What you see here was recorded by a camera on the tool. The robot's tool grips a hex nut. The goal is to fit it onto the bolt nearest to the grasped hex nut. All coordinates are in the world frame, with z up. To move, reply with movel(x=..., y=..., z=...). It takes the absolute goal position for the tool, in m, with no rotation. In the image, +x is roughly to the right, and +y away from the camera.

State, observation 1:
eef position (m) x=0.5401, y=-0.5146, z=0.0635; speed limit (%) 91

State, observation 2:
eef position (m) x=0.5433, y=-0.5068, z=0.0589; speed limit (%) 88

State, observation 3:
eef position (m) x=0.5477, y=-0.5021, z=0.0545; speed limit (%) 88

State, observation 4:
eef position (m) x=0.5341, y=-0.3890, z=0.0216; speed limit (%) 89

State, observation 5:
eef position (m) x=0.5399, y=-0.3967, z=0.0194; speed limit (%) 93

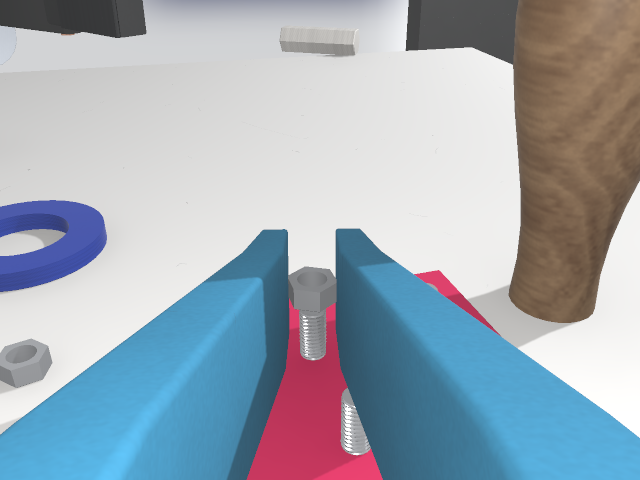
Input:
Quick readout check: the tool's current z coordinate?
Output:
0.0194 m
